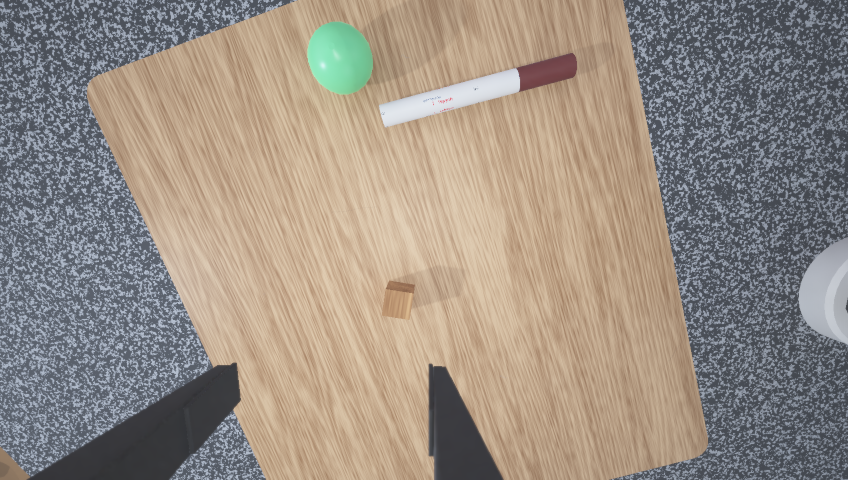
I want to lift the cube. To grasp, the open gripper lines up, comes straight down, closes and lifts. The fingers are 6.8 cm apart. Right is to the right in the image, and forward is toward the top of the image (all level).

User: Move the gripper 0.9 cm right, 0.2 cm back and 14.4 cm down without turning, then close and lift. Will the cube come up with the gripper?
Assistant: No
